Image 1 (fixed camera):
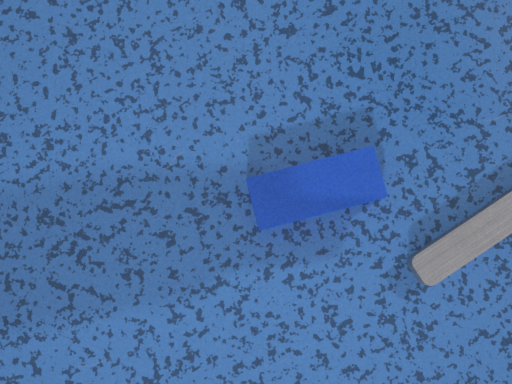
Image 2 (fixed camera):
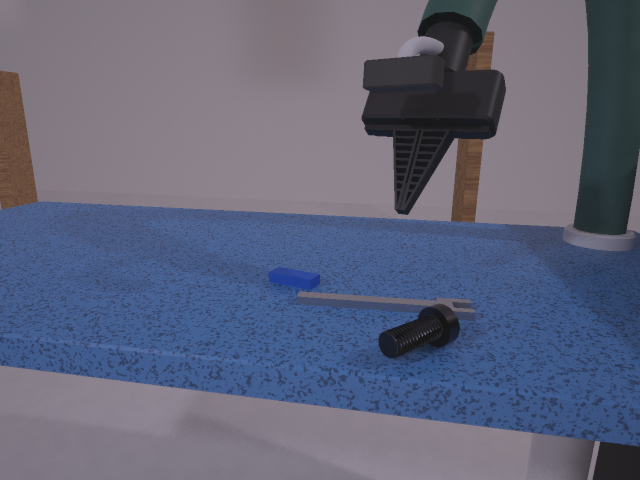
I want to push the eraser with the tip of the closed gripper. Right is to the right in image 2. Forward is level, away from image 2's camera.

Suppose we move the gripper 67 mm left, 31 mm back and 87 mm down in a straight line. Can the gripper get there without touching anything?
No.
